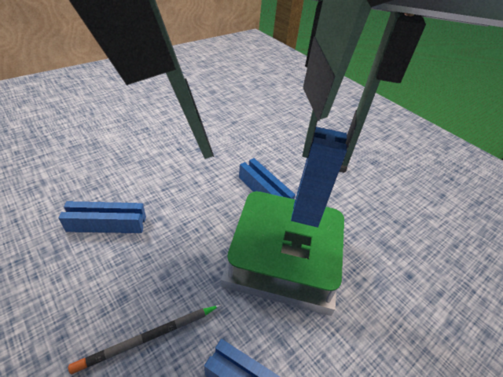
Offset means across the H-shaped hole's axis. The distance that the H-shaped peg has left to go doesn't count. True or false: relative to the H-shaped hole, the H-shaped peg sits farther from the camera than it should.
True
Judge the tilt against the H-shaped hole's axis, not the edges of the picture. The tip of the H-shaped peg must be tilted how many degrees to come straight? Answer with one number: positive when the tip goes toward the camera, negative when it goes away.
-3°
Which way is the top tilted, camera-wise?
Away from the camera.
